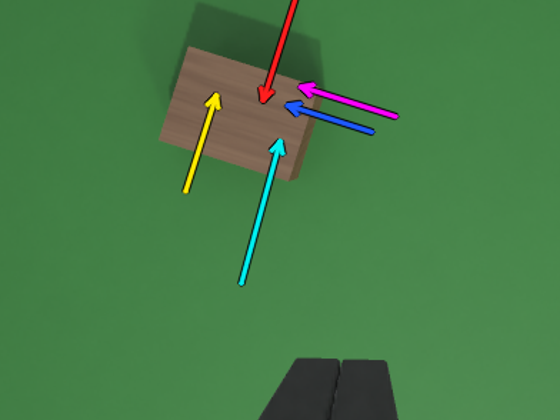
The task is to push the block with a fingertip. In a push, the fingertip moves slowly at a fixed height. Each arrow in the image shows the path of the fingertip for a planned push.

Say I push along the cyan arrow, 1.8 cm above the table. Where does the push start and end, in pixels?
From [241, 283] to [280, 141]

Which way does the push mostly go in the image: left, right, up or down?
up

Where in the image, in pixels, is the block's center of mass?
[245, 114]

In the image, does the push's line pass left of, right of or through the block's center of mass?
Right of it

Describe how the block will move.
It slides, and turns counterclockwise by about 30° (seen from above).
